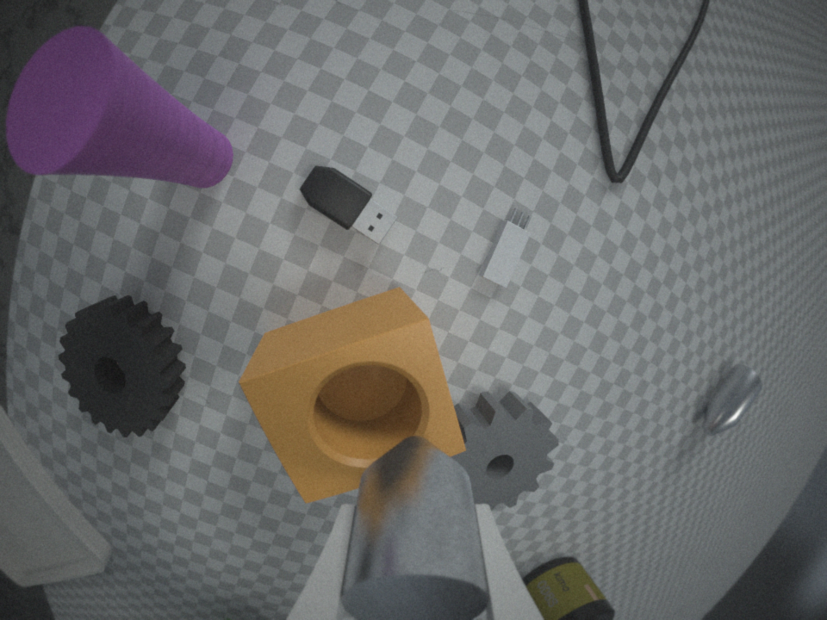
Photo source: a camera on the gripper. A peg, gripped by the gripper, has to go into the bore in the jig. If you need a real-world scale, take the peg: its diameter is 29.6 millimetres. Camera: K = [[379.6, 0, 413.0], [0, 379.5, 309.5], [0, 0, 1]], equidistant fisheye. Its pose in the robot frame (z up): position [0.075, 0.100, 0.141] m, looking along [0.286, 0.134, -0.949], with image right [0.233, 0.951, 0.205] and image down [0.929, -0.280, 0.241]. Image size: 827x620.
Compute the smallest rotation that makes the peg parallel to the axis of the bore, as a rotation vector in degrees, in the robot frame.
[-13, -3, 0]
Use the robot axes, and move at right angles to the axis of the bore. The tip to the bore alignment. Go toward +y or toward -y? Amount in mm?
-y, 10.2 mm
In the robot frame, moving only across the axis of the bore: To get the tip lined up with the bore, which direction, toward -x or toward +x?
-x
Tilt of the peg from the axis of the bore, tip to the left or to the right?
Right
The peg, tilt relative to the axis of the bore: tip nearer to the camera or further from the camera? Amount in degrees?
Nearer, 3 degrees
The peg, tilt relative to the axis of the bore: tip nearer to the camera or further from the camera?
Nearer
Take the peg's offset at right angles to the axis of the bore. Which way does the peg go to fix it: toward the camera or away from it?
Toward the camera, 13.9 mm.
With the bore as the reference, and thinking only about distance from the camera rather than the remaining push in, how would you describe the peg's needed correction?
Closer to the camera
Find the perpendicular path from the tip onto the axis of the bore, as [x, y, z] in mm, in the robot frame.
[-14.1, -10.2, 0.0]
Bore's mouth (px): (368, 418)
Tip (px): (415, 448)
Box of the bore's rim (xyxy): [313, 367, 422, 462]
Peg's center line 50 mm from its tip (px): (415, 597)
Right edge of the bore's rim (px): (422, 403)
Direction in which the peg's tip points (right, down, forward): [0.00, -0.34, 0.94]
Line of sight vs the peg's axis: 41 degrees
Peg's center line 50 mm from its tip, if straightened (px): (467, 580)
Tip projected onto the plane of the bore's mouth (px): (414, 445)
